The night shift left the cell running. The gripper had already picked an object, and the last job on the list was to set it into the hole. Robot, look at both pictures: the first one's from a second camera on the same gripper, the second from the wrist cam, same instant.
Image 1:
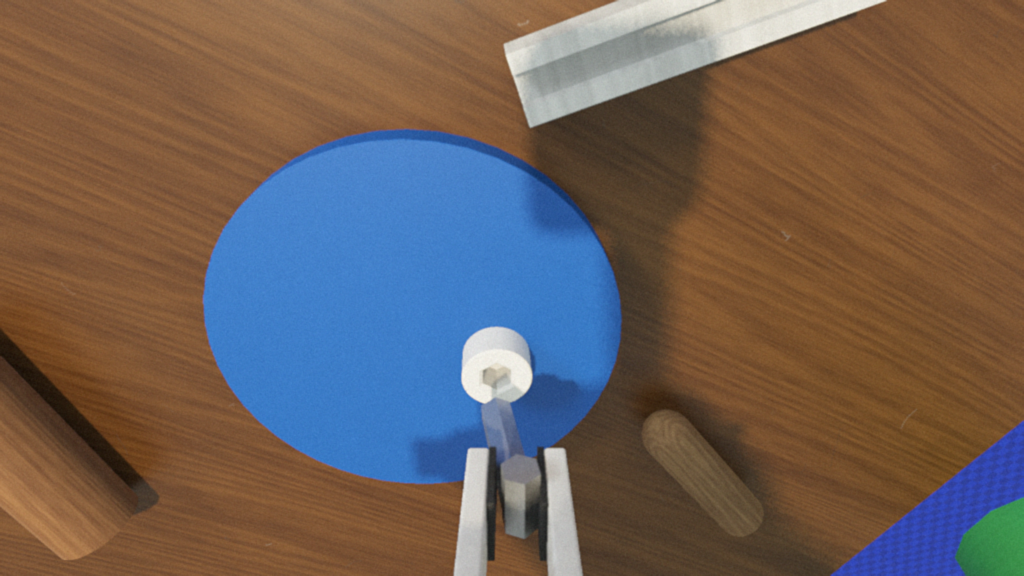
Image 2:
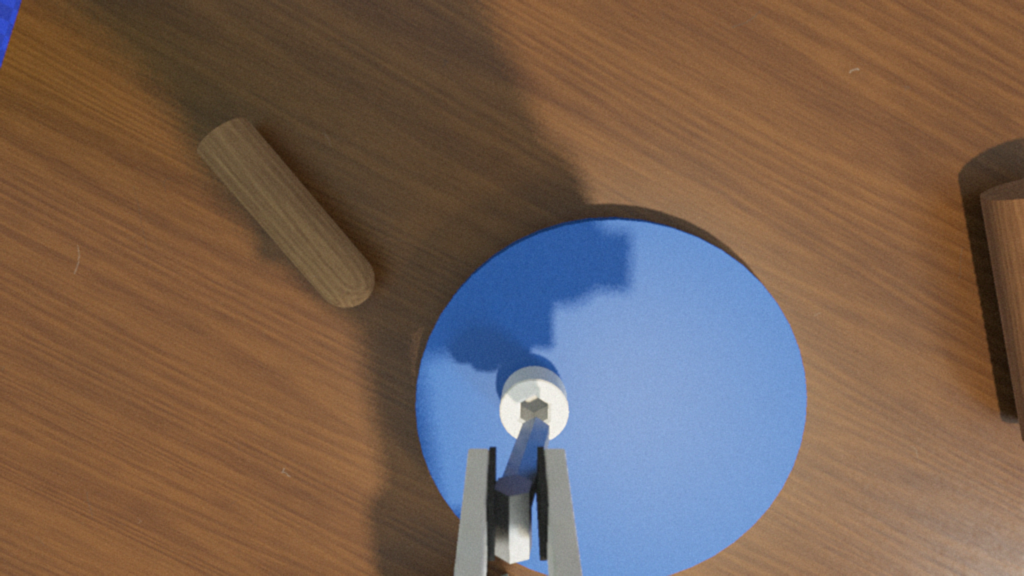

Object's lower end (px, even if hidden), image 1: (495, 408)
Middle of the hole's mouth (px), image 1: (497, 378)
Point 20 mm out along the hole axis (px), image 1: (498, 434)
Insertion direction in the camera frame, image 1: [-0.04, -0.50, 0.86]
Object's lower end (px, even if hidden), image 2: (536, 430)
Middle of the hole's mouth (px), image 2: (533, 411)
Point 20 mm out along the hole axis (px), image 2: (533, 447)
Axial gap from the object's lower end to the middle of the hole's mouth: 11 mm
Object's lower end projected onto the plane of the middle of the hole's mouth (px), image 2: (536, 411)
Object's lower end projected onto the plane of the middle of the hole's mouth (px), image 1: (494, 379)

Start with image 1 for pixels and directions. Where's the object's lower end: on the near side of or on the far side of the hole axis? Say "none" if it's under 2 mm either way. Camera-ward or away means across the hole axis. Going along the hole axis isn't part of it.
none

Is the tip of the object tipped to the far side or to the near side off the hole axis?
Far side

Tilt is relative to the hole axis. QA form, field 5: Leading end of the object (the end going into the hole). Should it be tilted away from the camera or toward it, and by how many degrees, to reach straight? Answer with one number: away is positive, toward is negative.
-2°
